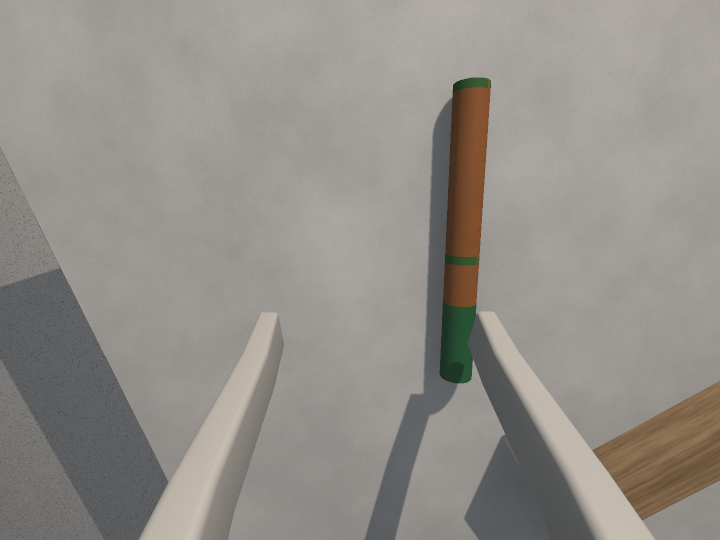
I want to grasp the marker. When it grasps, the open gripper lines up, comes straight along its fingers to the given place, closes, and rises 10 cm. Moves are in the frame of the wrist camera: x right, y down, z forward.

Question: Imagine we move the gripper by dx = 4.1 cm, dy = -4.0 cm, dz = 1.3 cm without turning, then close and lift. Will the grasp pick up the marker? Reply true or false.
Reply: true

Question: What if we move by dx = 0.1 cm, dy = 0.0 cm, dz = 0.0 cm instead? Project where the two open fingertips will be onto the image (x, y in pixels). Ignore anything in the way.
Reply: (282, 330) and (473, 329)

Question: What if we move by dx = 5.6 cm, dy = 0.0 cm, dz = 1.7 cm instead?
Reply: (404, 323) and (574, 323)

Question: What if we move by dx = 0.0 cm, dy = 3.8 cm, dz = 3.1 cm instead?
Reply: (295, 390) and (452, 389)

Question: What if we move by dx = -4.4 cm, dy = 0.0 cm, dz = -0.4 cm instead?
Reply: (176, 332) and (373, 331)

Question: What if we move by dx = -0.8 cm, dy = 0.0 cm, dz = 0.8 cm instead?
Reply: (269, 327) and (449, 326)
